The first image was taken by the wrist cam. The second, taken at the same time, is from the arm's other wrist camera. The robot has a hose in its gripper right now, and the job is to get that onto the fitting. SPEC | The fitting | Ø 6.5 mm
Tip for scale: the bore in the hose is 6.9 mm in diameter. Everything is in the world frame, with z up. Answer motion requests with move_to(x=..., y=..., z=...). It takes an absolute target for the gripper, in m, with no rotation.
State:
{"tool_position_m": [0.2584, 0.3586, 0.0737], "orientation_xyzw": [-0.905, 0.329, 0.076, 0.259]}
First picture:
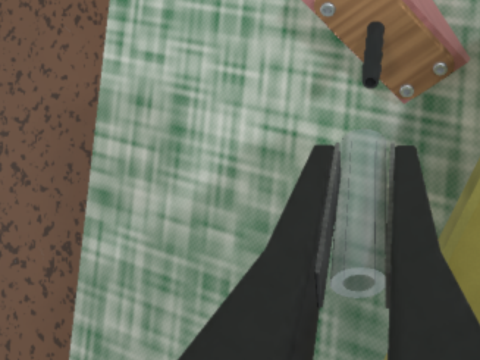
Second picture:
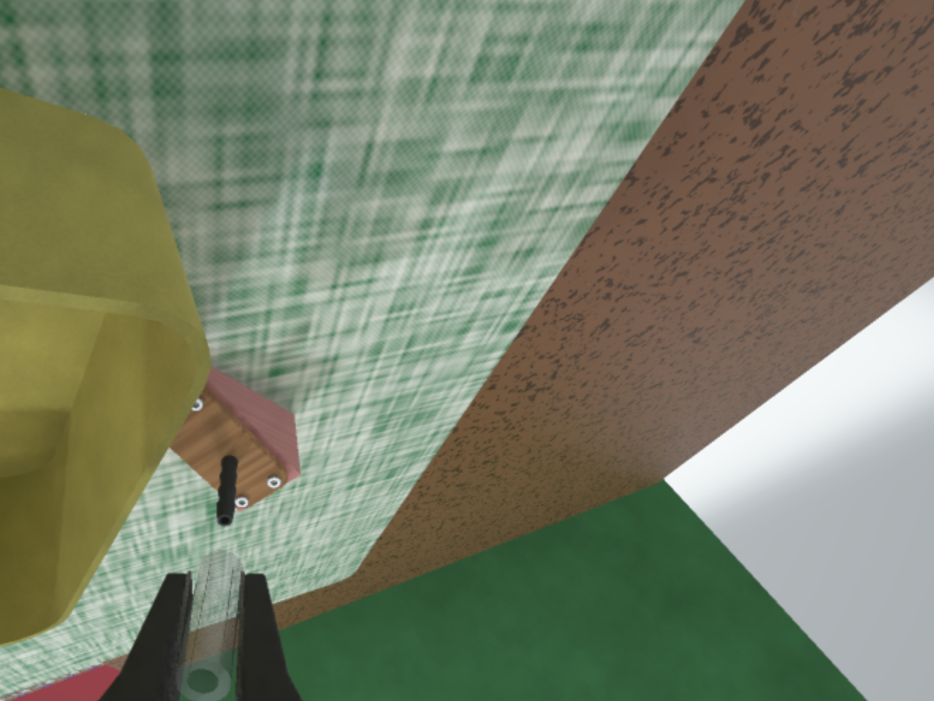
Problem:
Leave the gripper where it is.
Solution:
move_to(x=0.2584, y=0.3586, z=0.0737)
